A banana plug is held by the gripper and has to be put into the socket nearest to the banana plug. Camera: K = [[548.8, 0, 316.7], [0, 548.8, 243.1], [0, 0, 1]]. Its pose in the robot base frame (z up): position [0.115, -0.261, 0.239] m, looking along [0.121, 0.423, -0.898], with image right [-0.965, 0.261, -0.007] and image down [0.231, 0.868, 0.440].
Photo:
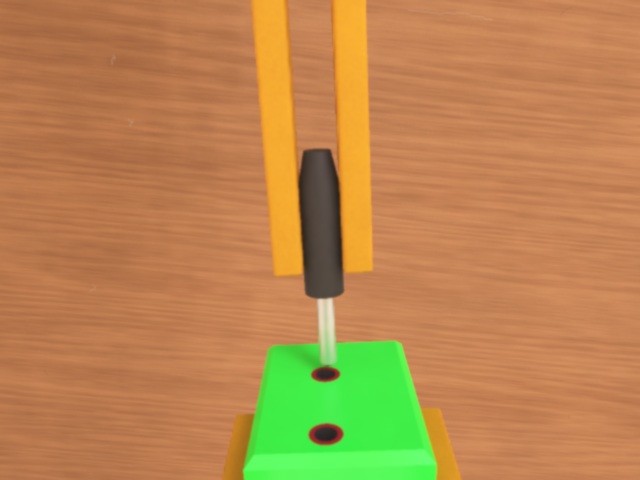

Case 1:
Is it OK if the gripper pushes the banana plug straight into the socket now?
Not yet. Move the banana plug 0.8 mm to the left and 1.4 mm nearer to the camera. Then guide it straight in.

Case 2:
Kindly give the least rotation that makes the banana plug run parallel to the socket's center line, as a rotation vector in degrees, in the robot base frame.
[0, 0, 0]

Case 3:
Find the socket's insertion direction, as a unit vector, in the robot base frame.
[0.21, 0.96, 0.16]

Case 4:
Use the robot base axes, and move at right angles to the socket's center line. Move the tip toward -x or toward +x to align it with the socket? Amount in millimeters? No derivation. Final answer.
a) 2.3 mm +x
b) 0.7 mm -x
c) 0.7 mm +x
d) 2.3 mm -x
c

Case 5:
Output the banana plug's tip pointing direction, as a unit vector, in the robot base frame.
[0.20, 0.97, 0.16]
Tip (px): [328, 363]
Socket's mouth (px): [325, 374]
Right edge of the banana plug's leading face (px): [334, 362]
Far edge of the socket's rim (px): [325, 369]
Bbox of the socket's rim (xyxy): [315, 369, 335, 379]
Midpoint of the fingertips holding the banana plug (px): [323, 265]
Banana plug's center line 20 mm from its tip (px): [324, 282]
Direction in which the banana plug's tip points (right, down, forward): [0.05, 0.96, 0.29]
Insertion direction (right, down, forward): [0.05, 0.96, 0.29]
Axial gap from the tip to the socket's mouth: 2.1 mm
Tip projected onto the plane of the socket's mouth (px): [328, 371]
